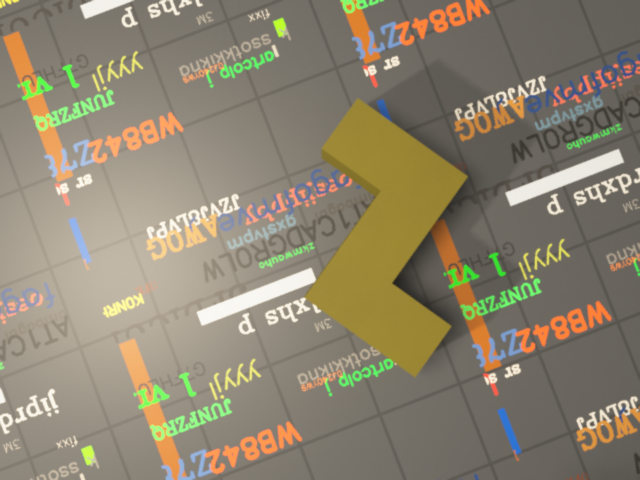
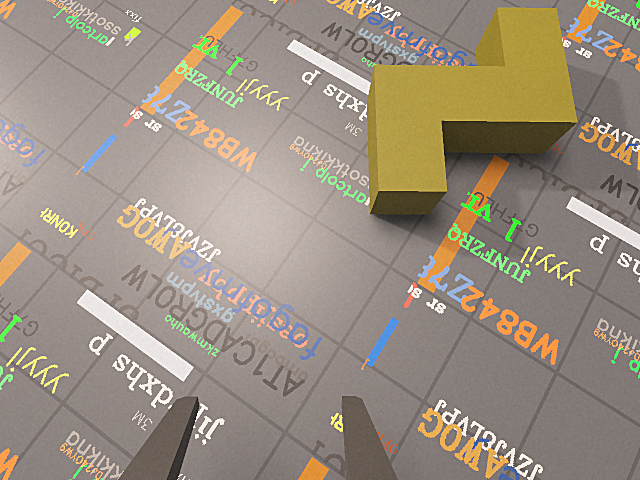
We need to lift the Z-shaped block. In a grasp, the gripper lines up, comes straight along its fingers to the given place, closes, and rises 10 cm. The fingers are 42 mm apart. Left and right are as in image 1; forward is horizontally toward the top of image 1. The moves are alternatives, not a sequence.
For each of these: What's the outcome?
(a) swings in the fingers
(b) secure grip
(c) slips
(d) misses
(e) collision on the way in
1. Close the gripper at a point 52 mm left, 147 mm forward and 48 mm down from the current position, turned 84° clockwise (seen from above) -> b
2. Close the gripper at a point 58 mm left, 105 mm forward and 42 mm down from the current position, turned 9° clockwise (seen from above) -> b
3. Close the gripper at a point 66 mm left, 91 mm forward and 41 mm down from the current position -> e
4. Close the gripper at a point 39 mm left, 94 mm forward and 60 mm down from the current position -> e
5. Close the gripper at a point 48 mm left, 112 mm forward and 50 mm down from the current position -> e
